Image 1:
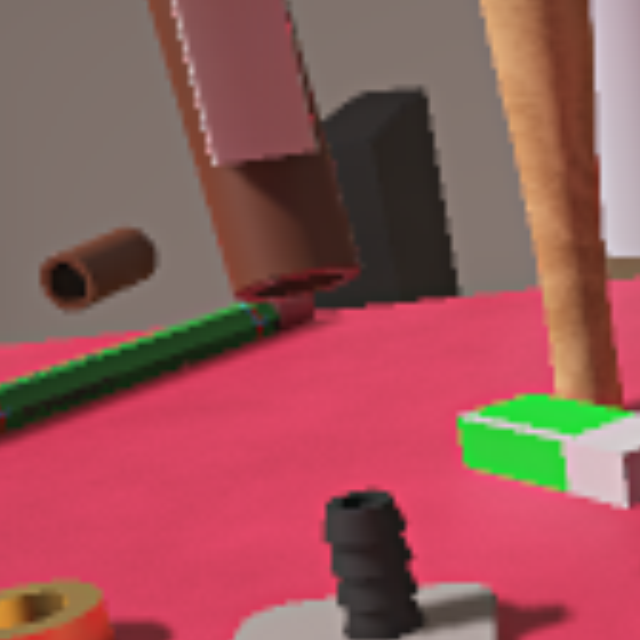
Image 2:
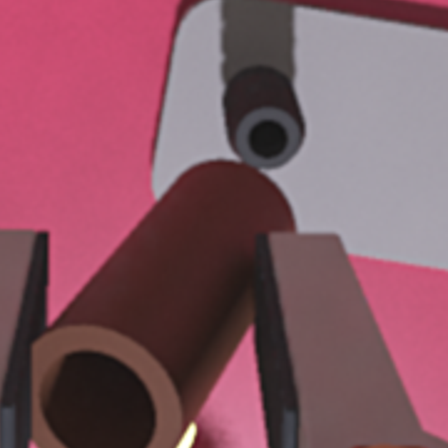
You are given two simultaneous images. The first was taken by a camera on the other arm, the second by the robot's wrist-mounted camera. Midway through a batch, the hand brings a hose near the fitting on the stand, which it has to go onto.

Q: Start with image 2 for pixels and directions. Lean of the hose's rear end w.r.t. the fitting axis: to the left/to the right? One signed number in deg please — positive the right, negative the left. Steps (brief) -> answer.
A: Leading end at x=229, y=223
30 mm back along its center line: x=143, y=343
If it were straight, that would be at x=243, y=332
The difference has a component of 101.4 px to the left
At about 10.04 px/mm, that's 101.4 / 10.04 = 10.1 mm
Its rear end leans asin(10.1 / 30) = 20° that way, so its leading end points to the right
Final answer: -20

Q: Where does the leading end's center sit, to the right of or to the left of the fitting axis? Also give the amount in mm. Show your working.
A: Leading end at x=229, y=223, fitting at x=268, y=139
Gap along the axis ≈ 27.5 mm
Pushed straight on, it lands at x=221, y=151
Its miss has a component of 48.5 px to the left
Scale that way ≈ 7.29 px/mm
Offset = 48.5 / 7.29 = 6.7 mm
Final answer: Left, 6.7 mm
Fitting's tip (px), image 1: x=358, y=500
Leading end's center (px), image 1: x=299, y=285
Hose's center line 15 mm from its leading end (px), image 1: x=265, y=167
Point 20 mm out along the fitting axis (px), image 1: x=327, y=351
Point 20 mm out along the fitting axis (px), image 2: x=279, y=188
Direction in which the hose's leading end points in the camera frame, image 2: [0.32, -0.23, 0.92]
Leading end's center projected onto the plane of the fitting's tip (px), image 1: x=342, y=489
